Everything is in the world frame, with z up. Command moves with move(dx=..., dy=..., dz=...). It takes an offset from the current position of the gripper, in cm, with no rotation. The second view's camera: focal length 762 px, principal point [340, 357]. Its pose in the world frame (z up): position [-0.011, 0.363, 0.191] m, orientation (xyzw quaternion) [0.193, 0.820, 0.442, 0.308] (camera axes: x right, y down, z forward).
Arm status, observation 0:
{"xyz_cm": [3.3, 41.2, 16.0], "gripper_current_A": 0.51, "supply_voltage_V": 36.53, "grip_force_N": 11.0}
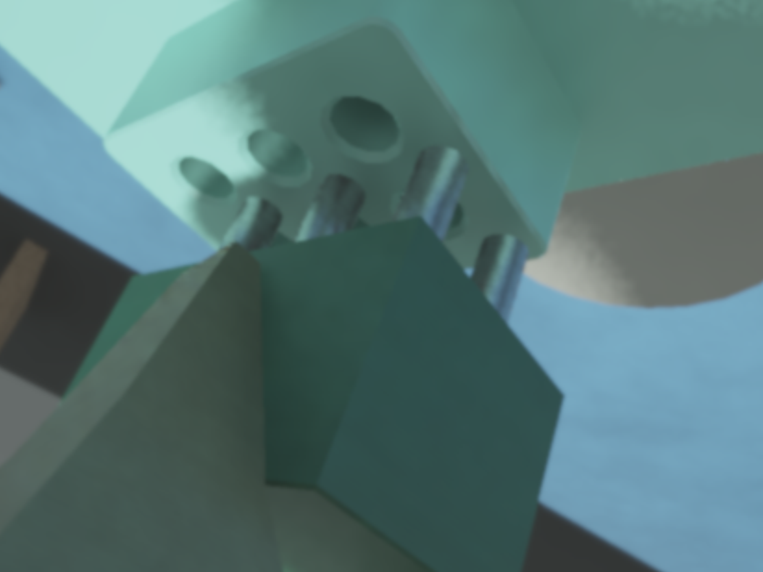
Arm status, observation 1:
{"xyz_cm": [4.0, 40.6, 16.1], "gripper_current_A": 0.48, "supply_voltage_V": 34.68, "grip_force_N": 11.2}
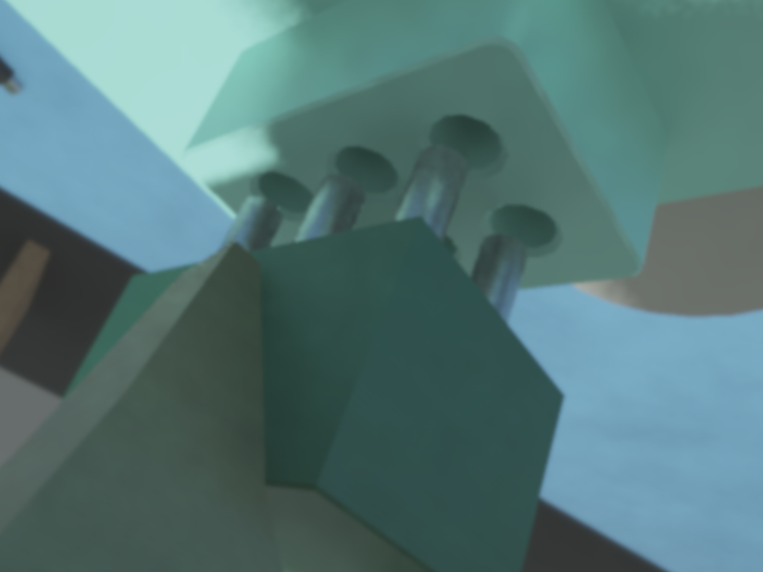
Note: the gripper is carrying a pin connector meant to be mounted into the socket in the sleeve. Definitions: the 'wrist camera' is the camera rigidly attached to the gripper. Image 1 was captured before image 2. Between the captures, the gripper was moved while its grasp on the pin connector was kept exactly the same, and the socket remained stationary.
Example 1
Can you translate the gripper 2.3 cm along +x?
move(dx=2.3, dy=0.0, dz=0.0)

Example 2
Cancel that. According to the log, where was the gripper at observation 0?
[3.3, 41.2, 16.0]

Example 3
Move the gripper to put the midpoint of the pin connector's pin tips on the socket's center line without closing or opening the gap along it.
move(dx=0.0, dy=0.1, dz=0.0)
